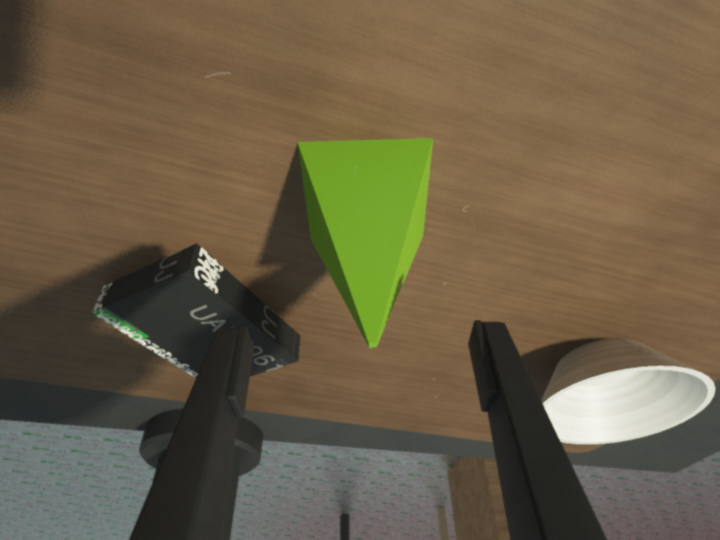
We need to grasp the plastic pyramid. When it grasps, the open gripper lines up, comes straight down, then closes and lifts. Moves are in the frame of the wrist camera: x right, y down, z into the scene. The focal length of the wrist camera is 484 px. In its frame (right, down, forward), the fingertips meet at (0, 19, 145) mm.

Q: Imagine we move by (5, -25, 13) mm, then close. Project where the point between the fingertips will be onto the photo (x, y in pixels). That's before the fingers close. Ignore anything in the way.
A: (376, 253)

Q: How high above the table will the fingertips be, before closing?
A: 52 mm

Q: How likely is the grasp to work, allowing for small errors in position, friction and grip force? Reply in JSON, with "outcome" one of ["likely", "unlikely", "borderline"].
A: {"outcome": "unlikely"}

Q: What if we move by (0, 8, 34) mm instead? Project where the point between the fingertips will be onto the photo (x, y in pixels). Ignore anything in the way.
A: (360, 342)

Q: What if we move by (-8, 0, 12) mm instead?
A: (335, 329)

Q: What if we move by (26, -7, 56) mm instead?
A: (424, 300)

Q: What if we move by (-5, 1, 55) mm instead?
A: (348, 319)
